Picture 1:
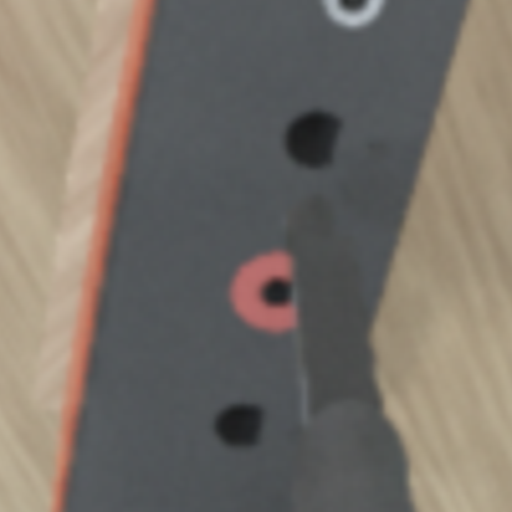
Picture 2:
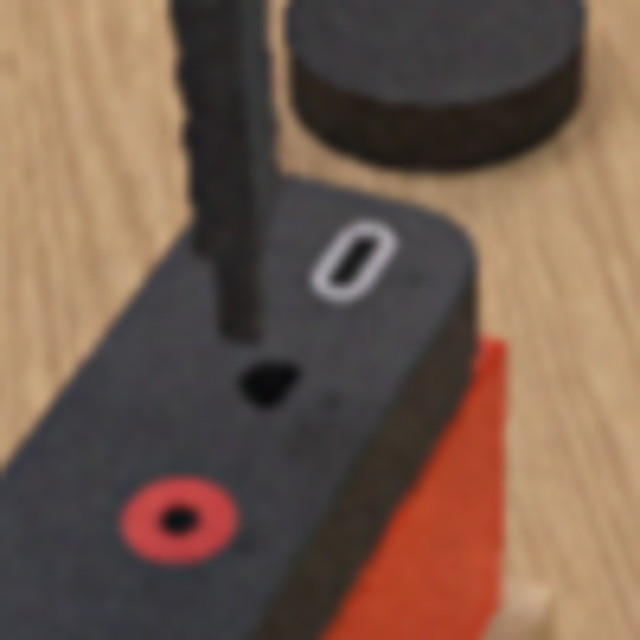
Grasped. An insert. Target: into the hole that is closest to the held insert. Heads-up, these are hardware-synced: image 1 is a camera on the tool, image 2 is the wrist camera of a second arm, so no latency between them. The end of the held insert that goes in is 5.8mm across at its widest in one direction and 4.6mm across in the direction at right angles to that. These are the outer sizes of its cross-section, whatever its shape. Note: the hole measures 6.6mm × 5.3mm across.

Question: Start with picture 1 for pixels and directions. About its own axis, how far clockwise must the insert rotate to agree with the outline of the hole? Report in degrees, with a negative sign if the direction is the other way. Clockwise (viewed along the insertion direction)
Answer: 15
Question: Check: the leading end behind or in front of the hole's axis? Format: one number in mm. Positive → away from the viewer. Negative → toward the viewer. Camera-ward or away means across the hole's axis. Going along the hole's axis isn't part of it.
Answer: 3.1
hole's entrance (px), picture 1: (316, 140)
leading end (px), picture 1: (315, 220)
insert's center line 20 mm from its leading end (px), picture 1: (331, 341)
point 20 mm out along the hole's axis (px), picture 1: (332, 245)
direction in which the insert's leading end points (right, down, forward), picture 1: [-0.10, -0.47, 0.87]
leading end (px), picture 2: (247, 324)
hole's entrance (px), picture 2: (271, 383)
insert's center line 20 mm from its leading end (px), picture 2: (232, 142)
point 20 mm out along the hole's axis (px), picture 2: (258, 213)
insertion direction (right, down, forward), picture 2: [0.04, 0.69, 0.73]
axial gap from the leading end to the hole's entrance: 10.0 mm
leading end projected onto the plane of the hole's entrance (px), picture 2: (254, 407)
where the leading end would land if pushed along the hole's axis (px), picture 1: (308, 169)
